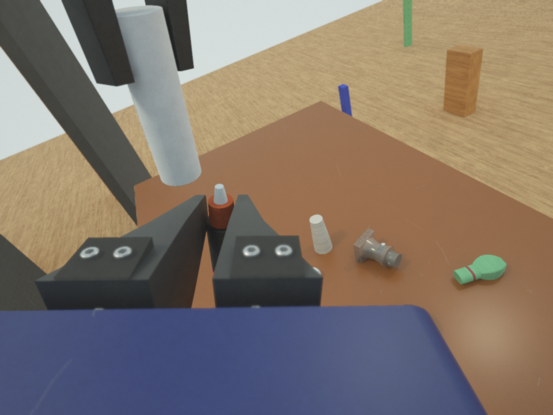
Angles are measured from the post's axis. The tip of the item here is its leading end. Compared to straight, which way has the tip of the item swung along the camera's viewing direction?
Away from the camera

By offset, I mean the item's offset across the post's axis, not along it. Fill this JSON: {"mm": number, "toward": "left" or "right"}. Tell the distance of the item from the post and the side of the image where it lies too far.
{"mm": 14, "toward": "left"}

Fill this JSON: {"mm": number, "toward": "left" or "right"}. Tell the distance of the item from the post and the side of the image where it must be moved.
{"mm": 14, "toward": "right"}

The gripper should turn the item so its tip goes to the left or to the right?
So the tip goes to the left.

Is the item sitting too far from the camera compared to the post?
Yes
